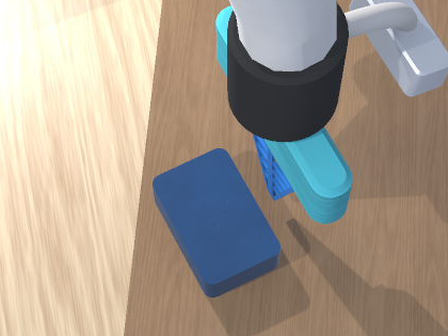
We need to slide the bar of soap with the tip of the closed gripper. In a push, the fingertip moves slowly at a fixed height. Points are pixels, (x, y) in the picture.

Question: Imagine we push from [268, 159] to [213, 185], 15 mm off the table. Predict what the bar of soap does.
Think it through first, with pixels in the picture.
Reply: In the picture, it goes mostly left.
The center of mass is at [216, 222].
The push's line passes above the center of mass.
Pushing left, above the center of mass, turns it counterclockwise.
Answer: It slides, and turns counterclockwise by about 15° (seen from above).
